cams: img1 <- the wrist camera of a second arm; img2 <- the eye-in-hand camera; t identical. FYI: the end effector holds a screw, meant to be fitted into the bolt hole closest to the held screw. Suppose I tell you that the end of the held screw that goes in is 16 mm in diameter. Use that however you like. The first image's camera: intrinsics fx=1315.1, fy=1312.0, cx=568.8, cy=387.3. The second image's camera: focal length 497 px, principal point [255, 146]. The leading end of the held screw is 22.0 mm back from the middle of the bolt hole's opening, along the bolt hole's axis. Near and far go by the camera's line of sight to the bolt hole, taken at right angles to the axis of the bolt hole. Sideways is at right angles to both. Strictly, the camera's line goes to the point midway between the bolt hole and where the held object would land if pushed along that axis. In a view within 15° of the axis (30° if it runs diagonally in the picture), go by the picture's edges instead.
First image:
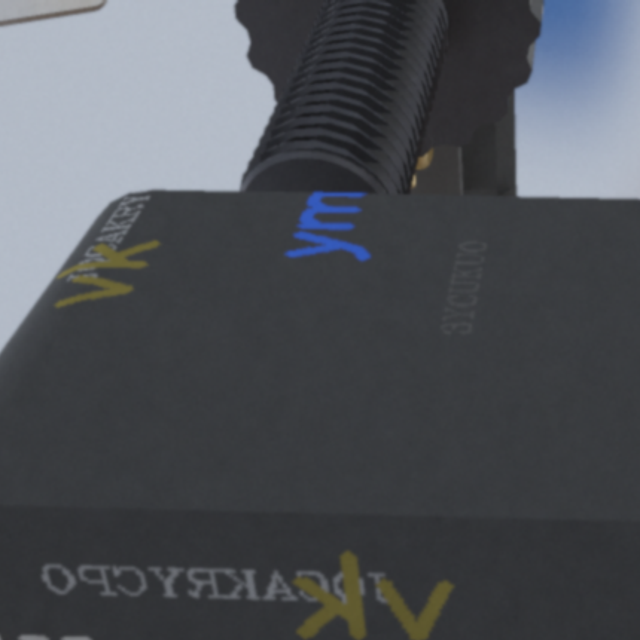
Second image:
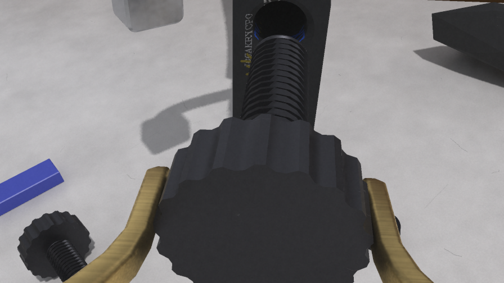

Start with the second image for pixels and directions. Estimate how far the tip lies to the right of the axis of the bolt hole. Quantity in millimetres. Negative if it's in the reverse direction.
0.2
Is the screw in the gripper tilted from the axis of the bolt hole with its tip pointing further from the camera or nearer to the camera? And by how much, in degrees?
Further, 1 degree
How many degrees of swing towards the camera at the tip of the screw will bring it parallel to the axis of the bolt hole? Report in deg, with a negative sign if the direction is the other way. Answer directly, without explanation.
1
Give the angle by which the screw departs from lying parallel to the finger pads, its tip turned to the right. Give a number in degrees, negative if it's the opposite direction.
2
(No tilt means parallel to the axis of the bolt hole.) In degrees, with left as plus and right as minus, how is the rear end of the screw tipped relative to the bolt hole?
+3°
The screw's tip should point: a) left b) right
a
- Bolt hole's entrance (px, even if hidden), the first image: [295, 354]
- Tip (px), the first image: [315, 226]
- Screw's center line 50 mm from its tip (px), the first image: [386, 23]
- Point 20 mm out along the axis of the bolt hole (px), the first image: [339, 237]
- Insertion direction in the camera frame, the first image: [-0.03, 0.57, -0.82]
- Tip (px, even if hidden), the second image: [280, 59]
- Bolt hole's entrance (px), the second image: [280, 29]
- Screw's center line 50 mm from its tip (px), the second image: [266, 190]
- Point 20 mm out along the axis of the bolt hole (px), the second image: [279, 63]
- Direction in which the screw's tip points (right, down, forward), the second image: [0.09, -0.64, 0.76]
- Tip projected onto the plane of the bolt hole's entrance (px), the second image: [280, 21]
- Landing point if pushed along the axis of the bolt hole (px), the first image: [262, 353]
